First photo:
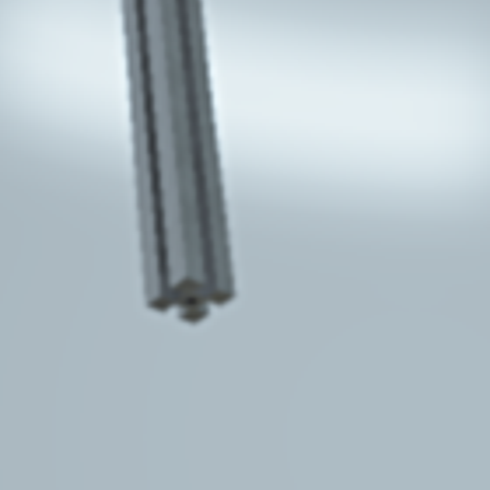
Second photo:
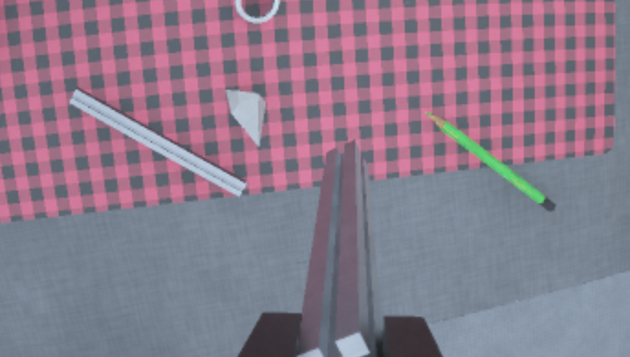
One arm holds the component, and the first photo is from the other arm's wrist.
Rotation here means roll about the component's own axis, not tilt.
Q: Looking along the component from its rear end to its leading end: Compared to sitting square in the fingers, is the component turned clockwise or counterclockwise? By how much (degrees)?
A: counterclockwise, 26°
